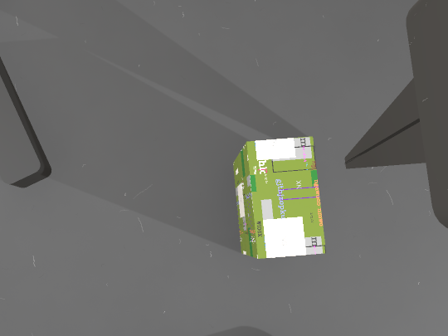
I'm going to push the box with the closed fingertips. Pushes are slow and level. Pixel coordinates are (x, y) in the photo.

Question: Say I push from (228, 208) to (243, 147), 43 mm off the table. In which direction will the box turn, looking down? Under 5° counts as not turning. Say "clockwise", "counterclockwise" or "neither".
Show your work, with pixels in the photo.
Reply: In the photo, it goes mostly up.
The center of mass is at (272, 201).
The push's line passes left of the center of mass.
Pushing up, left of the center of mass, turns it clockwise.
Answer: clockwise
